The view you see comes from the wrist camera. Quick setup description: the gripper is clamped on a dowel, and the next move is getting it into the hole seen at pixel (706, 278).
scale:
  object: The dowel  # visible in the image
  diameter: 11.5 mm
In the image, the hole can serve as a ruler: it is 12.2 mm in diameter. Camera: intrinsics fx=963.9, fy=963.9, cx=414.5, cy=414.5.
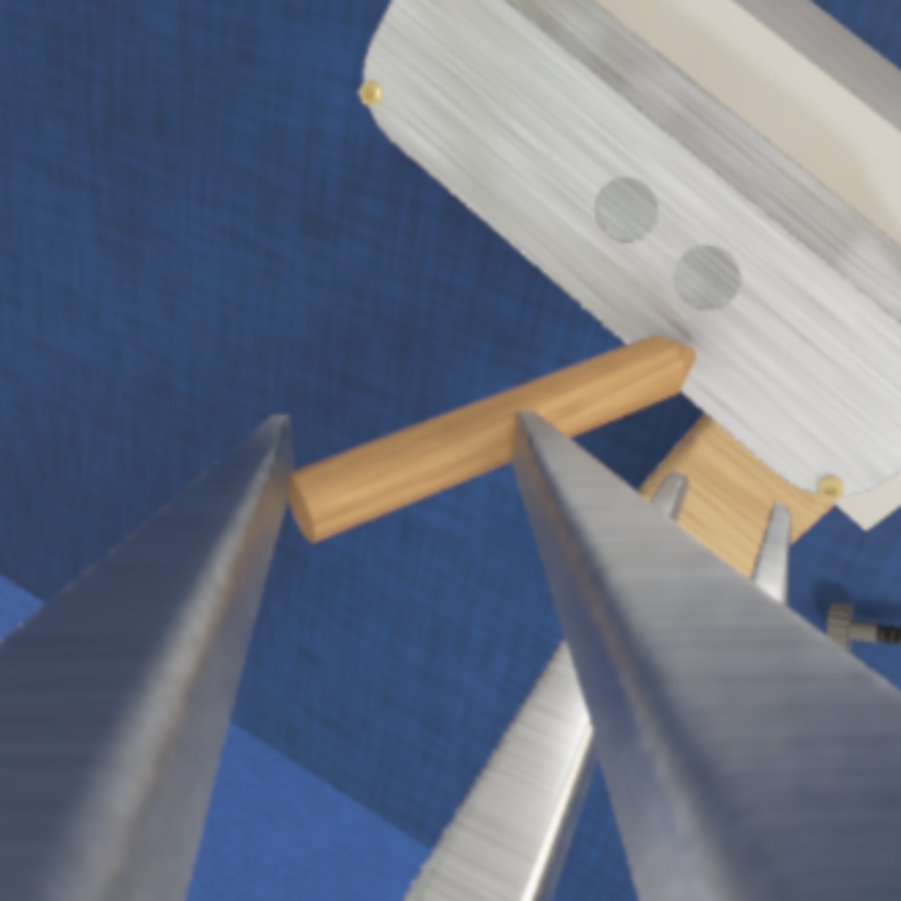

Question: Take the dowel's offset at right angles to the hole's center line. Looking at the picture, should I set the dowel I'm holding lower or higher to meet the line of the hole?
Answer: higher
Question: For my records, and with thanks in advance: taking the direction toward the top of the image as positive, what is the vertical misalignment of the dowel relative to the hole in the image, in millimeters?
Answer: -13.8 mm
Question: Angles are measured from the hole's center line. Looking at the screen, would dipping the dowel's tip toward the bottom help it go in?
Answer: Yes
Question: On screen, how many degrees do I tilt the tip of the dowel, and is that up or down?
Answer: 7.9°, down
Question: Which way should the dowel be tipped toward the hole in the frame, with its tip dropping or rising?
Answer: dropping
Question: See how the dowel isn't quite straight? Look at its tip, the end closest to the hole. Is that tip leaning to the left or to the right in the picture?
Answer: Right
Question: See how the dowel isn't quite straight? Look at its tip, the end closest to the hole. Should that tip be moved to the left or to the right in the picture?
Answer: Left
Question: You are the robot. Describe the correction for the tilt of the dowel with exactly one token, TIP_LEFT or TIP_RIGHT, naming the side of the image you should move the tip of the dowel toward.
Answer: TIP_LEFT
